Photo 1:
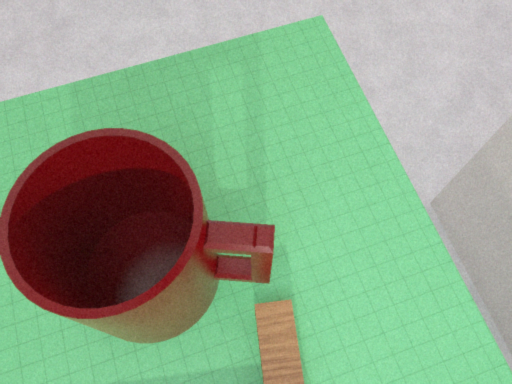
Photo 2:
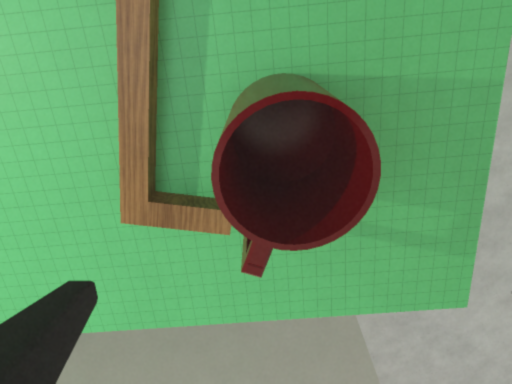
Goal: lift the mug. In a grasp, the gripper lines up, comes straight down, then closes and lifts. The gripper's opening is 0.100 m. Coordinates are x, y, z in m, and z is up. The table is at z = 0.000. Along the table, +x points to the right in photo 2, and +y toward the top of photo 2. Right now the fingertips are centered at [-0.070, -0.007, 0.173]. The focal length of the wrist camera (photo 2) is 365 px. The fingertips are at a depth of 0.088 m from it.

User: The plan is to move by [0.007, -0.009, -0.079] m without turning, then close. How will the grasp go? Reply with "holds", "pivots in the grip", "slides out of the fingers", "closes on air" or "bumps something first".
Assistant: closes on air

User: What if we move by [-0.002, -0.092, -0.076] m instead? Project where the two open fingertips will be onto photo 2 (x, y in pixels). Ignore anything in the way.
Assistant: [180, 343] and [370, 341]

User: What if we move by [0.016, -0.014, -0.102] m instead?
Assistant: [212, 188] and [407, 185]

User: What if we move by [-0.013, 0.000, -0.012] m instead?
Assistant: [66, 263] and [437, 258]
